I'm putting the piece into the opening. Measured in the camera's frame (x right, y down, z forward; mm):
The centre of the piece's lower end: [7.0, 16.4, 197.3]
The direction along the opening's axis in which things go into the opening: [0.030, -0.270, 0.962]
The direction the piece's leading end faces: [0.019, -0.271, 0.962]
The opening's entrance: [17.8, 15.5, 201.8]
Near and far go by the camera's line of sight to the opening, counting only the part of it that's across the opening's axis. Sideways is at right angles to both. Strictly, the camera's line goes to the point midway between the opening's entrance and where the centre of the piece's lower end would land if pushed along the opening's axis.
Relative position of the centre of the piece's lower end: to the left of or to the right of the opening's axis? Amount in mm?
Left, 10.6 mm
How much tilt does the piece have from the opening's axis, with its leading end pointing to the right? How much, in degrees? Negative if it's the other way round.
-1
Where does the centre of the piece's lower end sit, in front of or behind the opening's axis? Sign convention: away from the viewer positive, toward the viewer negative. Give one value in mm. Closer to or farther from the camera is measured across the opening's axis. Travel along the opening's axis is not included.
-1.3
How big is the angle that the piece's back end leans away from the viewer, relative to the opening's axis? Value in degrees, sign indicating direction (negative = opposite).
0
